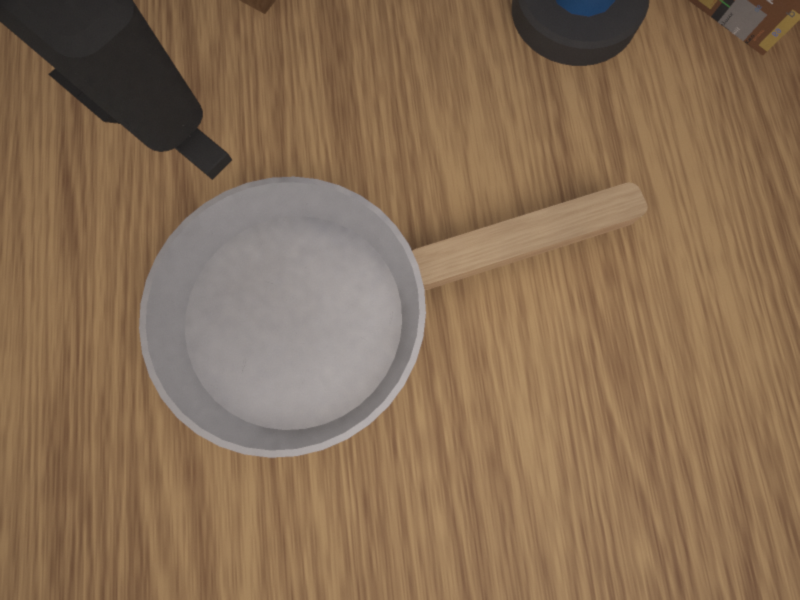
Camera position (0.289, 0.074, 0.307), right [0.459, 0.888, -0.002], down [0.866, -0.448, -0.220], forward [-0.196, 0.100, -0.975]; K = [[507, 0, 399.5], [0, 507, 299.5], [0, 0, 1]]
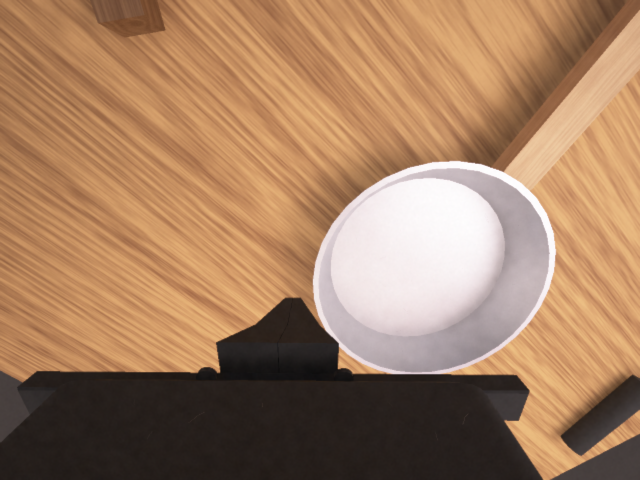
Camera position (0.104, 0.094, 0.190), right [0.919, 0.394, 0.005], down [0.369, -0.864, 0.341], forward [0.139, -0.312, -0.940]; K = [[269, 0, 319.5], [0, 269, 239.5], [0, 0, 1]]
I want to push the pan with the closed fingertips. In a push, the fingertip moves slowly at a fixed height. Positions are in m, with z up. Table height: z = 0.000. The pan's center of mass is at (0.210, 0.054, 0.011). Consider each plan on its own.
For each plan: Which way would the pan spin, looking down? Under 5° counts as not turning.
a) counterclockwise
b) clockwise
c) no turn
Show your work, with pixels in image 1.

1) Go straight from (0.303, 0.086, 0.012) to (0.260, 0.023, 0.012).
Center of mass: (310, 310)
Path: (432, 427) to (299, 410)
Looking along the push, its line passes 0.058 m left of the center of mass.
Pushing on the left turns it clockwise.
Answer: b

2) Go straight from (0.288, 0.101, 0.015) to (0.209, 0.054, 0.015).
Center of mass: (310, 310)
Path: (443, 390) to (310, 307)
Looking along the push, its line passes 0.001 m right of the center of mass.
That leaves almost no lever to turn it.
Answer: c

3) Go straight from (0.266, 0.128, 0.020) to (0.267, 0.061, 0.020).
Center of mass: (310, 310)
Path: (467, 334) to (364, 390)
Looking along the push, its line passes 0.058 m left of the center of mass.
Pushing on the left turns it clockwise.
Answer: b

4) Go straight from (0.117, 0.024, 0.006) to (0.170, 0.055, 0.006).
Center of mass: (310, 310)
Path: (207, 205) to (285, 254)
Looking along the push, its line passes 0.022 m left of the center of mass.
Pushing on the left turns it clockwise.
Answer: b

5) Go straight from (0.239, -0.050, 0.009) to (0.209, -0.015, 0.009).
Center of mass: (310, 310)
Path: (168, 437) to (204, 361)
Looking along the push, its line passes 0.045 m left of the center of mass.
Pushing on the left turns it clockwise.
Answer: b

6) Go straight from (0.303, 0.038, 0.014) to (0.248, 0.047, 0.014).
Center of mass: (310, 310)
Path: (354, 468) to (326, 372)
Looking along the push, its line passes 0.001 m left of the center of mass.
That leaves almost no lever to turn it.
Answer: c

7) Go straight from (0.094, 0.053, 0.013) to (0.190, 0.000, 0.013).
Center of mass: (310, 310)
Path: (231, 151) to (212, 320)
Looking along the push, its line passes 0.057 m right of the center of mass.
Pushing on the right turns it counterclockwise.
Answer: a

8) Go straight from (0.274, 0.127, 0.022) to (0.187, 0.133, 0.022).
Center of mass: (310, 310)
Path: (473, 346) to (411, 213)
Looking along the push, its line passes 0.078 m right of the center of mass.
Pushing on the right turns it counterclockwise.
Answer: a
